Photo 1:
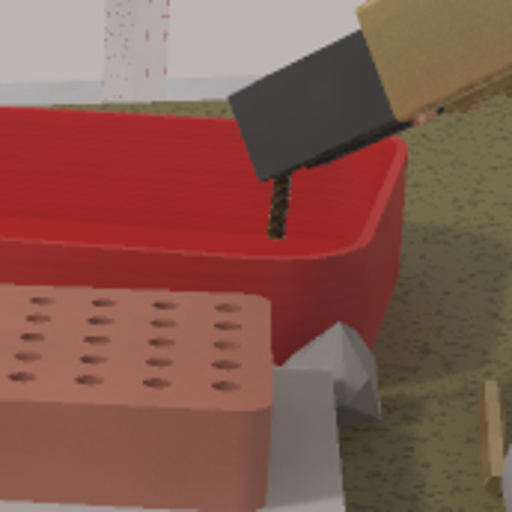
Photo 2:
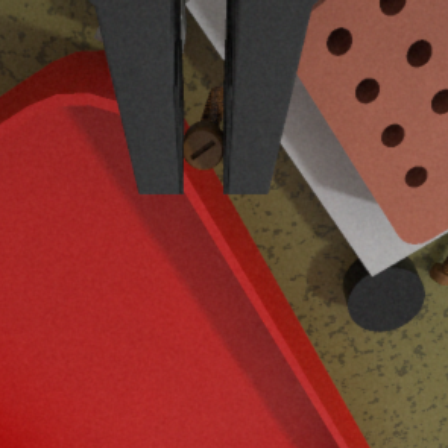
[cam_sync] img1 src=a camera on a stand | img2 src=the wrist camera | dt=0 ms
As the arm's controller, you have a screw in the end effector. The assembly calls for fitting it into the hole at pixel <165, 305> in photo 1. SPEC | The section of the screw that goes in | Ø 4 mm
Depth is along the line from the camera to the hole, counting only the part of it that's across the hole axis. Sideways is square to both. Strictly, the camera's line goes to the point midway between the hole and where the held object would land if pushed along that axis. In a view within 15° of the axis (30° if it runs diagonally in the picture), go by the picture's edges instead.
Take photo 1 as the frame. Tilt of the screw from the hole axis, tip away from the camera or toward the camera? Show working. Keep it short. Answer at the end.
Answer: If it were straight, the screw would be seen about 75° from end-on
It's seen about 80° from end-on
Its back end leans 80 - 75 = 5° away from the camera, so its tip points toward the camera
Answer: toward

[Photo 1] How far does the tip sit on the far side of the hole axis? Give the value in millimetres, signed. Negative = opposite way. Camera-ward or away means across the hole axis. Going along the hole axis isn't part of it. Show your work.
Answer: Photo 1: tip at [275, 238], hole at [165, 305]
Photo 2: tip at [218, 95], hole at [367, 91]
Let g be the gap along the axis, d the offset away from photo 1's camera, and s the offset to the right in photo 1
s ≈ 20.9 mm
In photo 1 it looks 14.5 mm out along the axis: 0.96 g + 0.29 d - 0.01 s = 14.5
In photo 2 it looks -25.4 mm across the axis (right is positive): -1.0 d - 0.02 s = -25.4
Solving: g = 7.8 mm, d = 25.0 mm
Answer: +25.0

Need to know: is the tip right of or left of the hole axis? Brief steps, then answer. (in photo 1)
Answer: Tip at [275, 238], hole at [165, 305]
Gap along the axis ≈ 7.8 mm
Pushed straight in, it lands at [273, 274]
Its miss has a component of 105.4 px right
Scale that way ≈ 5.03 px/mm
Offset = 105.4 / 5.03 = 21.0 mm
Answer: right

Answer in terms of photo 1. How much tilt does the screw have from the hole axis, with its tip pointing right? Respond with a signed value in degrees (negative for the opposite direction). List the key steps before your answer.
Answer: Tip at [275, 238]
10 mm back along its center line: [281, 190]
If it were straight, that would be at [278, 190]
The difference has a component of 3.3 px right
At about 5.01 px/mm, that's 3.3 / 5.01 = 0.7 mm
Its back end leans asin(0.7 / 10) = 4° that way, so its tip points left
Answer: -4
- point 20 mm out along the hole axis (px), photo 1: [170, 207]
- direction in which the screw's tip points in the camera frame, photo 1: [-0.07, 0.96, 0.27]
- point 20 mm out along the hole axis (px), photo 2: [385, 125]
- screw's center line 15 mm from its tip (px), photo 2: [210, 122]
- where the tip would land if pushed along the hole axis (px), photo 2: [217, 83]
